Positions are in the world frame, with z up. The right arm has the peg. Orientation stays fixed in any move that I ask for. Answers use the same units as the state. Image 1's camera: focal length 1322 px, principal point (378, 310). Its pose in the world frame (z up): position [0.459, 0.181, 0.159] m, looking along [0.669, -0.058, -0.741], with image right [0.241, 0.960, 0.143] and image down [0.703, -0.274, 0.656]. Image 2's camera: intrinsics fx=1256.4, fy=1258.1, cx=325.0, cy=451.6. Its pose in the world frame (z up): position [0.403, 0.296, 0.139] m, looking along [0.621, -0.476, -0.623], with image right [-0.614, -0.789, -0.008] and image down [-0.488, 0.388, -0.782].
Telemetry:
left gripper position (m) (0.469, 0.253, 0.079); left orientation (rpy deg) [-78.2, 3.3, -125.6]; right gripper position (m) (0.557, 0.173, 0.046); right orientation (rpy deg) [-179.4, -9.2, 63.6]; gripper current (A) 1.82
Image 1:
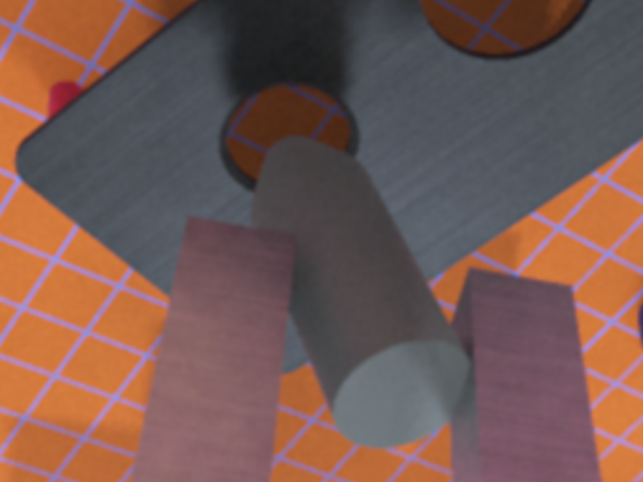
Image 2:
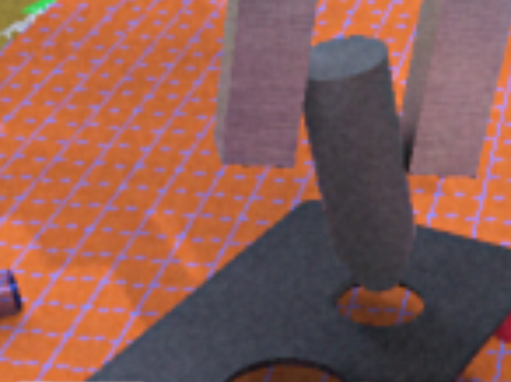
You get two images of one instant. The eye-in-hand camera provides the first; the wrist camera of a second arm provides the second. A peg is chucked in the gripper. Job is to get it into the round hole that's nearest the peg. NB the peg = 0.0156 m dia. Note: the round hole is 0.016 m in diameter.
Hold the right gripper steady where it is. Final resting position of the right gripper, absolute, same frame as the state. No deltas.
(0.557, 0.173, 0.046)
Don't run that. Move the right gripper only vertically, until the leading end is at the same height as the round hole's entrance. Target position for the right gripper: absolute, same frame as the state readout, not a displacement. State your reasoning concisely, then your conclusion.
Now at (0.557, 0.173, 0.046)
Move by (0.000, 0.000, -0.004)
x: 0.557 + 0.000 = 0.557
y: 0.173 + 0.000 = 0.173
z: 0.046 - 0.004 = 0.042
Final answer: (0.557, 0.173, 0.042)
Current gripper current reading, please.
1.82 A
